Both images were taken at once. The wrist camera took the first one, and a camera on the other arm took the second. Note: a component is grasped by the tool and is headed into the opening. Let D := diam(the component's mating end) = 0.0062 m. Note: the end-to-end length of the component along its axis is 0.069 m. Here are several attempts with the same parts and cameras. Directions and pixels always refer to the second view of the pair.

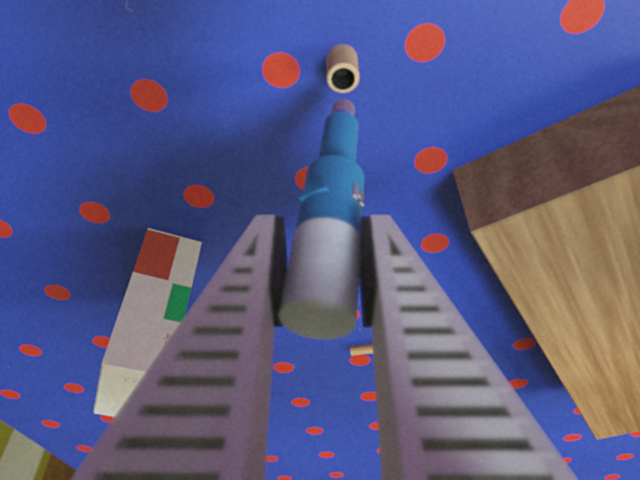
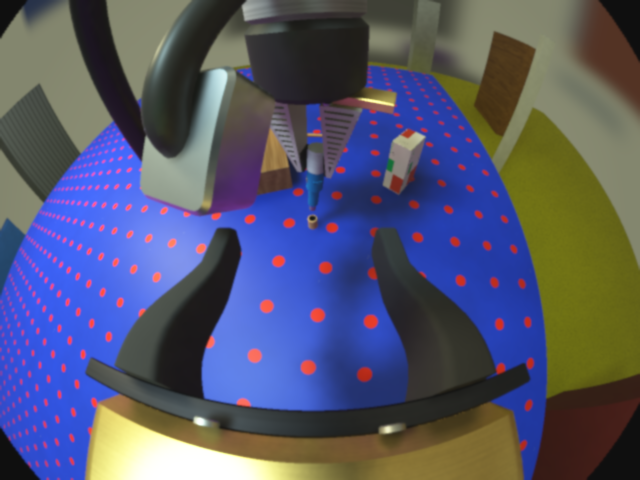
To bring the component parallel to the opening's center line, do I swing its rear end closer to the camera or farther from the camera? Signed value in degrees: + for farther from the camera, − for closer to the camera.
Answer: -1

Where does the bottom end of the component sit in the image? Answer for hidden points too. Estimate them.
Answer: (312, 209)

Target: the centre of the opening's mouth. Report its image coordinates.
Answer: (312, 218)

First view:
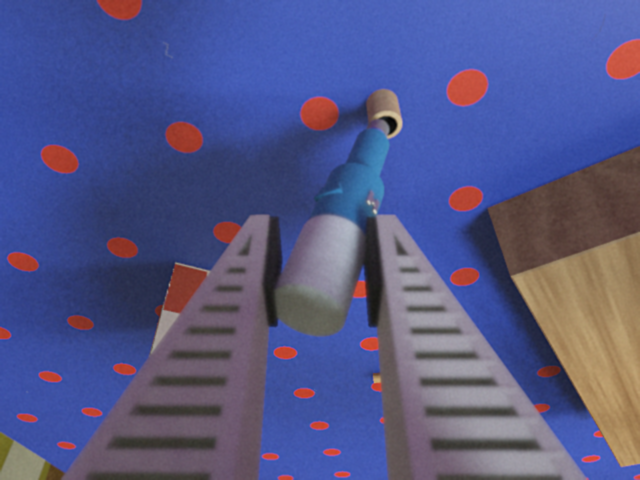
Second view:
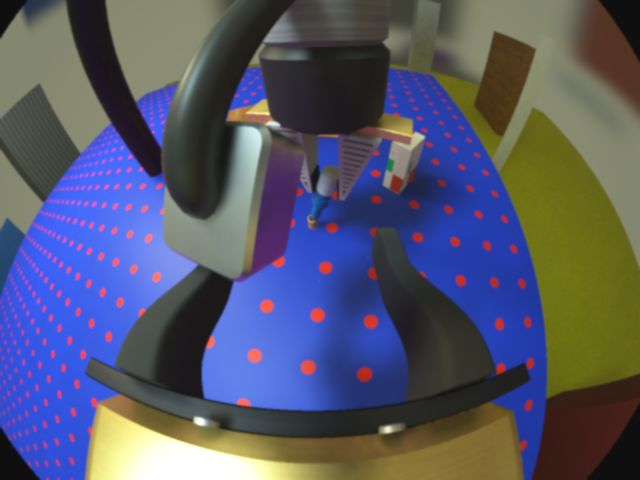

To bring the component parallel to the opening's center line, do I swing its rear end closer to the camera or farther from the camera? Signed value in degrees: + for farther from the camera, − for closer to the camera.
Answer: 9

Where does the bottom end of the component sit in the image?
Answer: (314, 218)

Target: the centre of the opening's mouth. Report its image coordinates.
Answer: (312, 218)

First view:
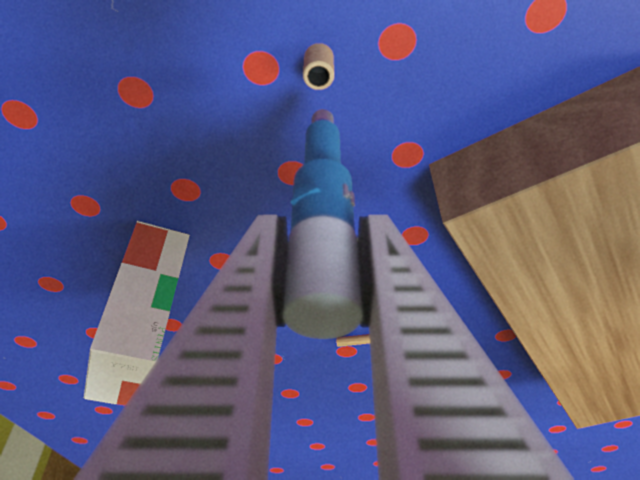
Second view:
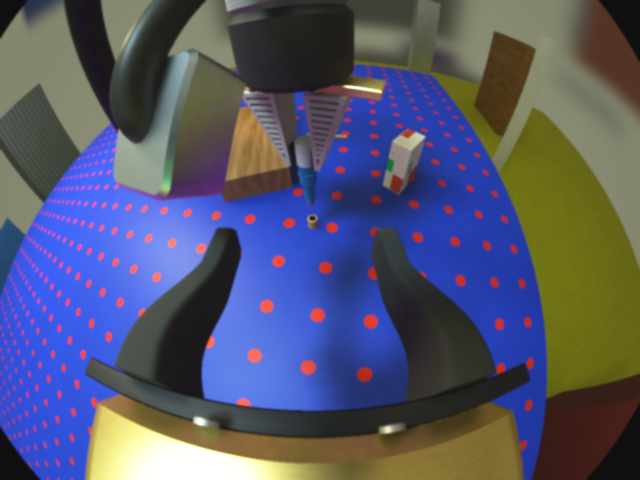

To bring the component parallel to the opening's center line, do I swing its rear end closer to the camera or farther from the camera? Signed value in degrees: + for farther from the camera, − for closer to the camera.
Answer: 0

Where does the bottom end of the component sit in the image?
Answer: (310, 203)

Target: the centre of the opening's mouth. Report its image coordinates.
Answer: (312, 218)

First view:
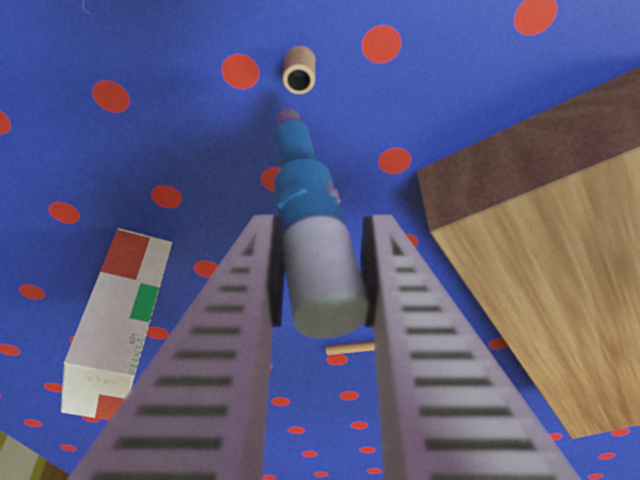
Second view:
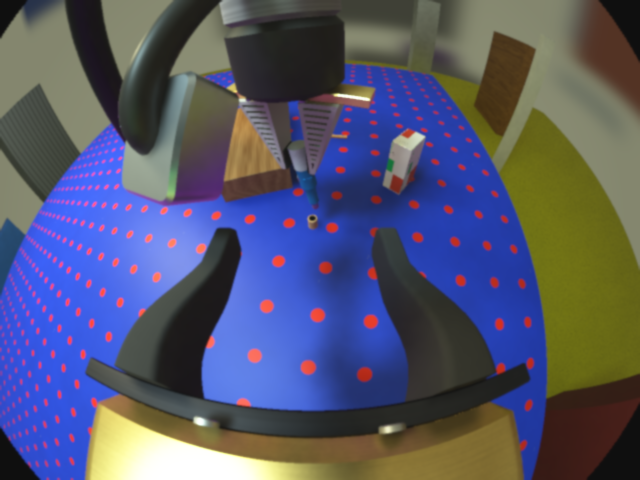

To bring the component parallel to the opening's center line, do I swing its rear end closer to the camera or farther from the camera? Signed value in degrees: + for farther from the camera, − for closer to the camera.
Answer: -5

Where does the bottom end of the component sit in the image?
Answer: (315, 207)

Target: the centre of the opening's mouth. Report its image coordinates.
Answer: (312, 218)

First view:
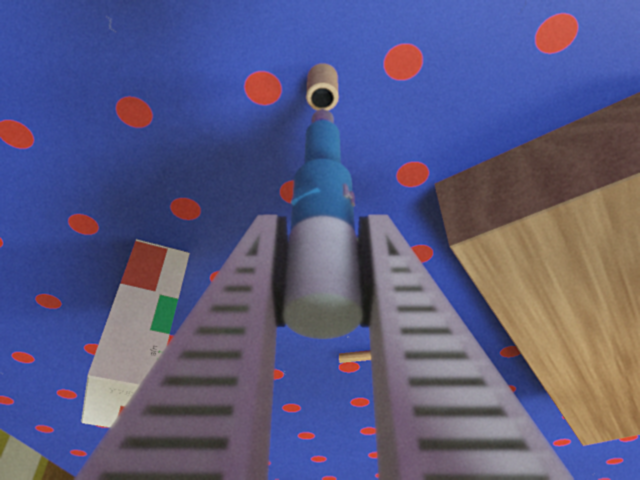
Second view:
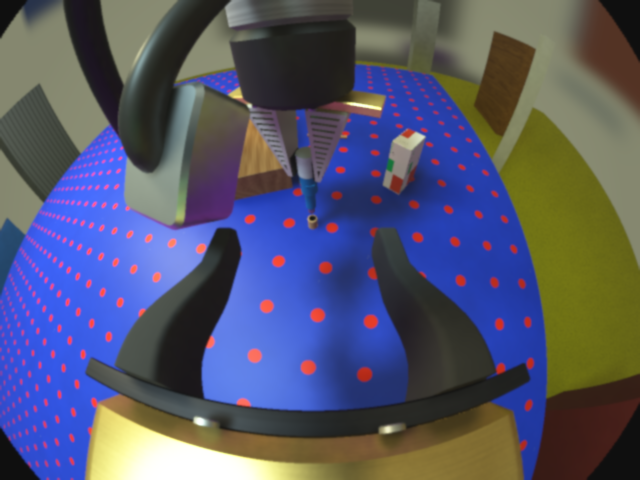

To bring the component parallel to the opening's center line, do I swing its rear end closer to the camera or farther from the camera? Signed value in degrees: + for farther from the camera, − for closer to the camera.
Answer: 0

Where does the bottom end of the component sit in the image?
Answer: (311, 211)

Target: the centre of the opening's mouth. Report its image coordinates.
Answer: (312, 218)

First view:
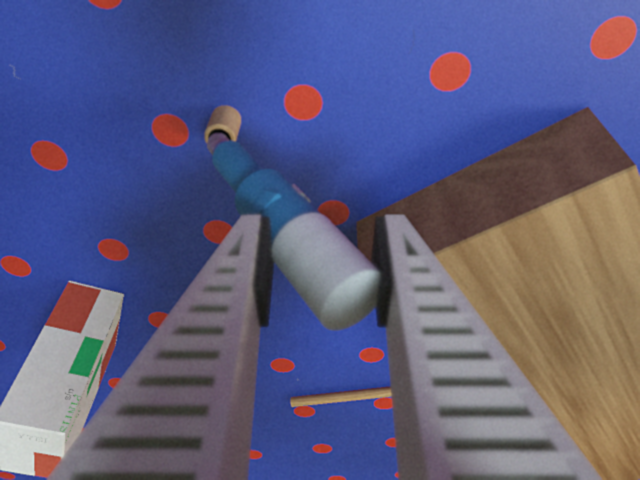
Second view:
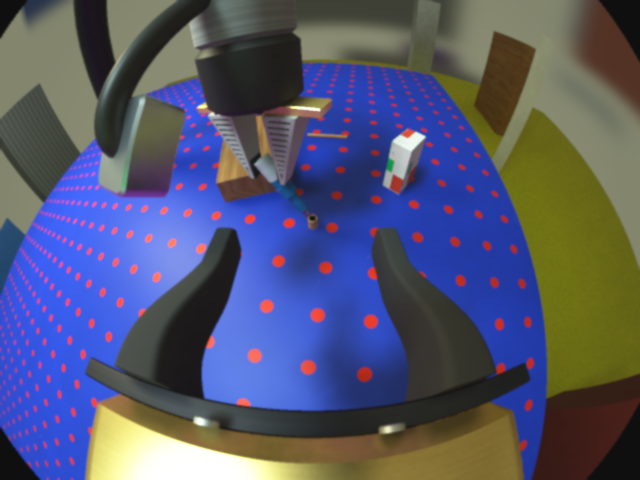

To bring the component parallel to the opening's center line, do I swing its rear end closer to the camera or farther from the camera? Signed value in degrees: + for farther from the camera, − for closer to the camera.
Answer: -17

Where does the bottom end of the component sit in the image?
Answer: (308, 215)

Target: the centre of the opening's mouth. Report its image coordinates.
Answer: (312, 218)
